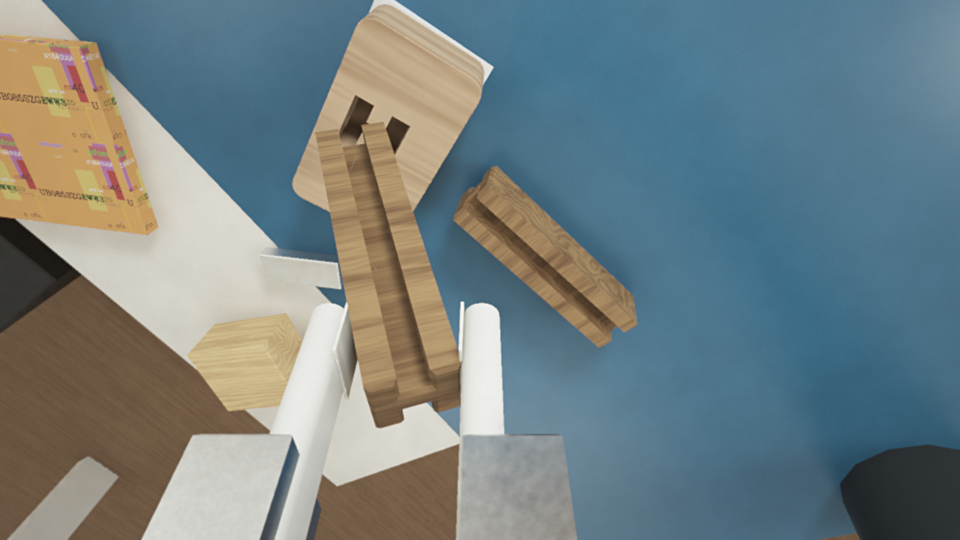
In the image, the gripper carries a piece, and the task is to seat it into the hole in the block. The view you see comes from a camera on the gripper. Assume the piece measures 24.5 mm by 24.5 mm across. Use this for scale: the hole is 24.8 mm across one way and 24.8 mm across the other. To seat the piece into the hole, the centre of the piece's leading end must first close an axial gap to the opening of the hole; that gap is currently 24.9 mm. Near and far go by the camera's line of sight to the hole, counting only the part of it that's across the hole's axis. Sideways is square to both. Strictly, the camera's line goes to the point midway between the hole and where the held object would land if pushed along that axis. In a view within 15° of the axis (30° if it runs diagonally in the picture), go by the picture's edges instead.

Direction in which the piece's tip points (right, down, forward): [-0.30, -0.75, 0.59]

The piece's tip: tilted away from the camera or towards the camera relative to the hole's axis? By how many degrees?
0.1° towards

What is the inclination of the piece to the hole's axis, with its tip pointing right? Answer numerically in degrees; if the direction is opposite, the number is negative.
-25.3

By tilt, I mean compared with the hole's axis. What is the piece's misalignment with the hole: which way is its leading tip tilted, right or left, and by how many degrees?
Left, 25.3 degrees
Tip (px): (354, 152)
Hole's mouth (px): (371, 135)

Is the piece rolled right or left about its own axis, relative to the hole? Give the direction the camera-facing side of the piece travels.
Left

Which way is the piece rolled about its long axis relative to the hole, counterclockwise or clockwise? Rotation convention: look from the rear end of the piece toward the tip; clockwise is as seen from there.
Counterclockwise
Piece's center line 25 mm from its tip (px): (365, 196)
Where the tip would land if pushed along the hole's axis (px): (369, 127)
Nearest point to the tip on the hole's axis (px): (356, 160)

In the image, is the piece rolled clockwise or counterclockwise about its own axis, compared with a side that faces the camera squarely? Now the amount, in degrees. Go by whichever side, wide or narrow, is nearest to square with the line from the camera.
2.6° clockwise

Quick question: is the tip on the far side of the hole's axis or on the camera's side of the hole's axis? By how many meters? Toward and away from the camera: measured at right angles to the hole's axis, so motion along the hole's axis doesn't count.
0.003 m to the camera's side

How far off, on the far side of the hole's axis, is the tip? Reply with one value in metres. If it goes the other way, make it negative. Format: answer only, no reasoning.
-0.003
